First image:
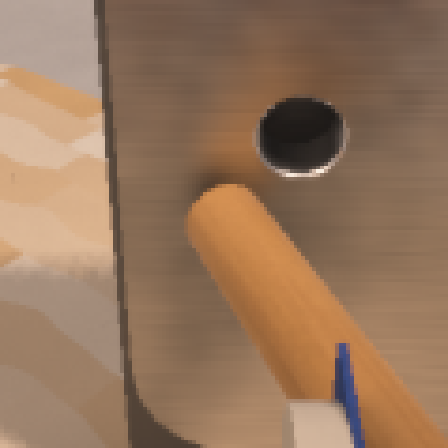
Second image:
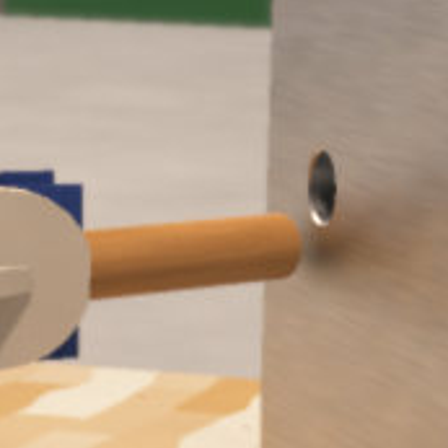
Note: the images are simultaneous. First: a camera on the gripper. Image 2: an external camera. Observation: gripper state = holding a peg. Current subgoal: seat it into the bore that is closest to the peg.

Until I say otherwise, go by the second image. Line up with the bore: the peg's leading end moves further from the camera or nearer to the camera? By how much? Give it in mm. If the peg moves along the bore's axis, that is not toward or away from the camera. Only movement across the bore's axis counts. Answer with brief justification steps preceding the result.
The second image: leading end at x=282, y=245, bore at x=321, y=187
The first image: leading end at x=221, y=216, bore at x=300, y=137
Let g be the gap along the axis, d the offset away from the second image's camera, and s the offset downward in the second image
s ≈ 8.2 mm
In the second image it looks 5.9 mm out along the axis: 0.93 g + 0.37 d = 5.9
In the first image it looks -10.9 mm across the axis (right is positive): -1.0 d - 0.01 s = -10.9
Solving: g = 2.0 mm, d = 10.8 mm
Final answer: nearer, 10.8 mm
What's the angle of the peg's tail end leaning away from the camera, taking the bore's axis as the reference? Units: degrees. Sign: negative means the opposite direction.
-21
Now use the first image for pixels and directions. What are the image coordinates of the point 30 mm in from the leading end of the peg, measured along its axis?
x=334, y=378
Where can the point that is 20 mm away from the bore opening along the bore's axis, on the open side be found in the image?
x=315, y=236
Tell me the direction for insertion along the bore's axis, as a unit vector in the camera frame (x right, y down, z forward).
[0.00, -0.51, 0.86]
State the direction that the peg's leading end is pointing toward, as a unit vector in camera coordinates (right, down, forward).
[-0.36, -0.46, 0.81]
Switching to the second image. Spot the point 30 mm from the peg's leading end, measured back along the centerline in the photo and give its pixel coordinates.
x=119, y=262
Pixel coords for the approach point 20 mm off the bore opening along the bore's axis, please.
x=187, y=192
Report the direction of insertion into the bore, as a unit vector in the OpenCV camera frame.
[0.87, 0.01, 0.49]
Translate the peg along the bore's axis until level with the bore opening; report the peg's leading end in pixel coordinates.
x=295, y=245
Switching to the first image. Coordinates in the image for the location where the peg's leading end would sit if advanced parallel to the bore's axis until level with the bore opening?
x=221, y=207
